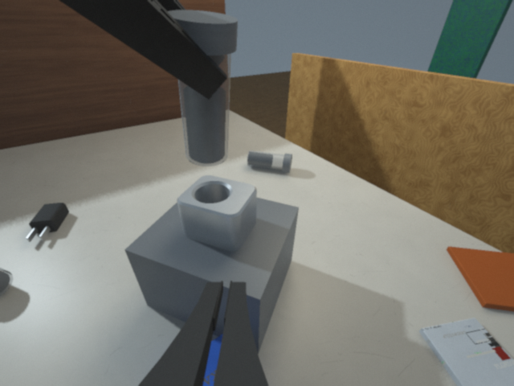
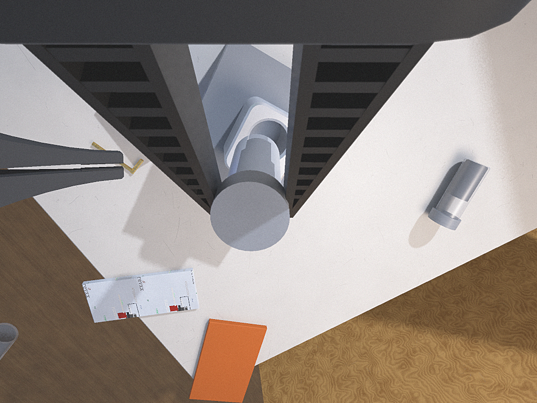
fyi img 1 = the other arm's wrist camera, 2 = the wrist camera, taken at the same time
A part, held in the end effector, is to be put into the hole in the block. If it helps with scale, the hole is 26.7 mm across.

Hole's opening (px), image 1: [212, 191]
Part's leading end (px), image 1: [207, 155]
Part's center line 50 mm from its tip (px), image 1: [204, 71]
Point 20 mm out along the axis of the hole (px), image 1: [209, 167]
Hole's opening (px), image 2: [268, 141]
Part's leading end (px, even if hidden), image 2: [256, 155]
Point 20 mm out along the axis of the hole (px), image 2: [273, 148]
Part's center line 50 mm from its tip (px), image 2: [252, 193]
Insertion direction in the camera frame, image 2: [-0.13, -0.38, 0.91]
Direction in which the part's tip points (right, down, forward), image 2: [0.01, -0.45, 0.89]
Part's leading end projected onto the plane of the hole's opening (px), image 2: [251, 141]
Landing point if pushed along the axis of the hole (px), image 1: [212, 200]
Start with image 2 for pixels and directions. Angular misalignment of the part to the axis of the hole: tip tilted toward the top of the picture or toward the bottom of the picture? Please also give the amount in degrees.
Up, 4°
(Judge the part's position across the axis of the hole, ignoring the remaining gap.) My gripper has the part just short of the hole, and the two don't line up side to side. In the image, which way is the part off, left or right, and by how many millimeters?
Left, 12 mm
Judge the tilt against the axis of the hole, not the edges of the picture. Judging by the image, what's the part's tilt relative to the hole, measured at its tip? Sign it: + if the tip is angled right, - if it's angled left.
8°
